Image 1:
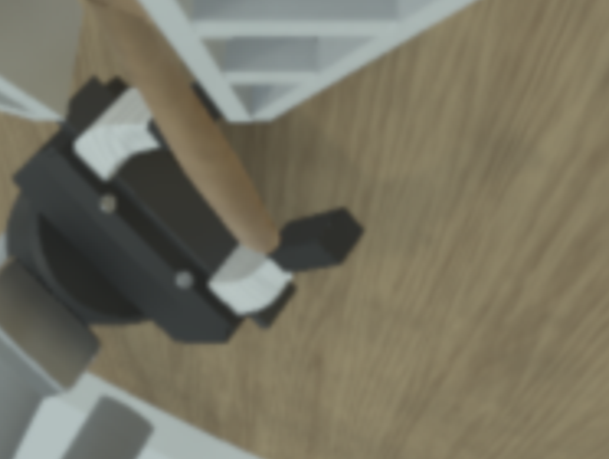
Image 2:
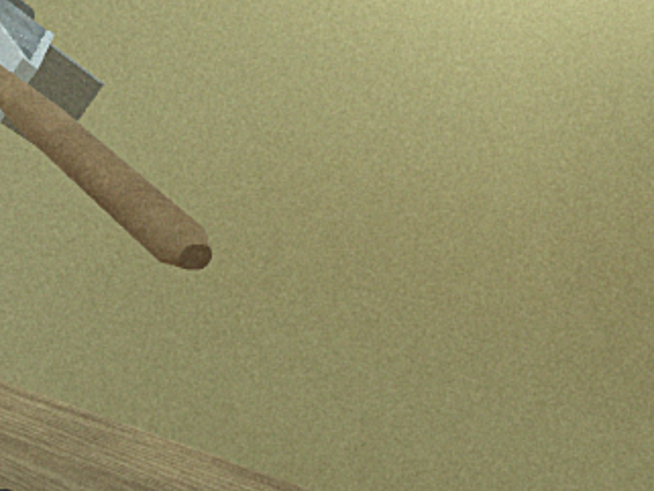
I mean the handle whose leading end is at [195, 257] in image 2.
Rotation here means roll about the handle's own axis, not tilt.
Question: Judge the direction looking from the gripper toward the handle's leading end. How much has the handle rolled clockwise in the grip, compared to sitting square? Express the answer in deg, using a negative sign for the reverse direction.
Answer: +23
